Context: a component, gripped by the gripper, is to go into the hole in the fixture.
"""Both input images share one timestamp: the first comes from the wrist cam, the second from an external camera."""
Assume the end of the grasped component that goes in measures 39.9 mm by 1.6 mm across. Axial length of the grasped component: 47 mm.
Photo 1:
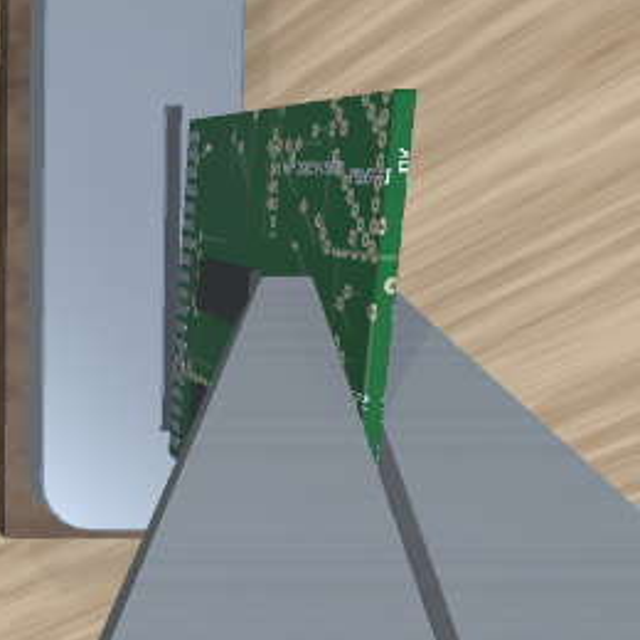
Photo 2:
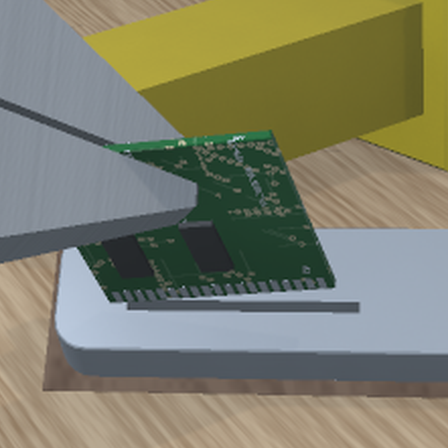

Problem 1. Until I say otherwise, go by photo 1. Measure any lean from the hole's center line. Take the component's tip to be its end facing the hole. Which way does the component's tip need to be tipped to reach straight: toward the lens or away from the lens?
Toward the lens, by 2°.
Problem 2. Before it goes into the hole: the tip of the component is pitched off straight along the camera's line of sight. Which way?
Away from the lens
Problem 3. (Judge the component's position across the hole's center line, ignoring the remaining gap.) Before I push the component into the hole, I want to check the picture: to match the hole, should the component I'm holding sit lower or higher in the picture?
higher
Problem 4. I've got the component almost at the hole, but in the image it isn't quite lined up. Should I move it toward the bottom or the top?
top
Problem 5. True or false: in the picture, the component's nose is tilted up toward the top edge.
True
